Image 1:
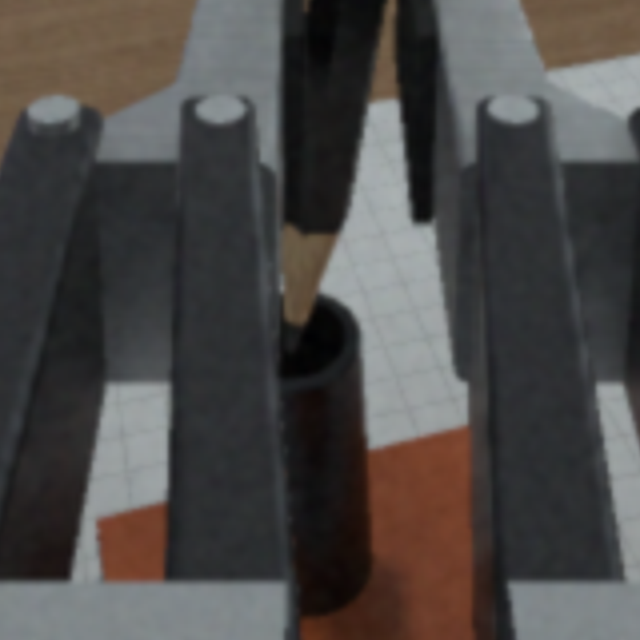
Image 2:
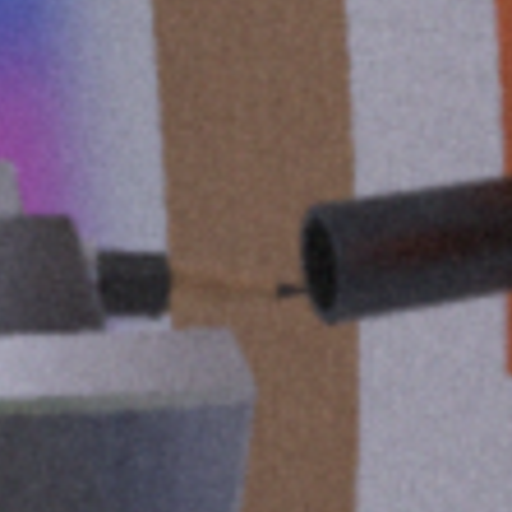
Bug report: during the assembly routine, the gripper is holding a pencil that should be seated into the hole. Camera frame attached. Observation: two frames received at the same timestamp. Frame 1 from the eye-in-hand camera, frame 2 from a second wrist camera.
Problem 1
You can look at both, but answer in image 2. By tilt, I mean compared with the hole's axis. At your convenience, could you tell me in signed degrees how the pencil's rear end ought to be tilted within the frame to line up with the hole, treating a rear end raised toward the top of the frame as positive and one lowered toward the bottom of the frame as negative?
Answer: -9°
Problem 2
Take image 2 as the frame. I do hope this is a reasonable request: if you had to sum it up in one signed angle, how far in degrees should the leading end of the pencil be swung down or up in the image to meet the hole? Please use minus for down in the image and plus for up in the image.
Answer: +9°
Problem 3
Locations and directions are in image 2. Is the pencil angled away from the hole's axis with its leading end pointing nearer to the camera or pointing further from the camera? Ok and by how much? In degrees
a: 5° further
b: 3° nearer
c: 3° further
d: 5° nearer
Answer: a
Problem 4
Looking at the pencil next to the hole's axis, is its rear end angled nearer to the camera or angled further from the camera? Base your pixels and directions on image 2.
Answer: Nearer
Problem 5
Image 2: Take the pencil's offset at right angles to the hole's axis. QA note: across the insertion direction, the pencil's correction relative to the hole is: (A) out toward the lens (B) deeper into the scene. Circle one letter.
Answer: B
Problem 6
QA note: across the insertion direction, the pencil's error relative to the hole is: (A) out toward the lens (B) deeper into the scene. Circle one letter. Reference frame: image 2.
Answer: A
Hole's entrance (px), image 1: [293, 337]
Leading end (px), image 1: [290, 349]
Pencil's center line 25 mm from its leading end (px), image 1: [313, 210]
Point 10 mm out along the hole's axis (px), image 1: [289, 285]
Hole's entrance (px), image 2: [320, 264]
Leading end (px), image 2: [306, 291]
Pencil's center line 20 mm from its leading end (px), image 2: [191, 287]
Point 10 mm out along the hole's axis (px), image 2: [264, 273]
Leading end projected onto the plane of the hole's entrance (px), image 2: [338, 286]
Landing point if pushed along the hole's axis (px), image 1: [292, 379]
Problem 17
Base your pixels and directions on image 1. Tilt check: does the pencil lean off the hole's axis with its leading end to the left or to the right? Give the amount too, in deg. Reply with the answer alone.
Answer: 11° left
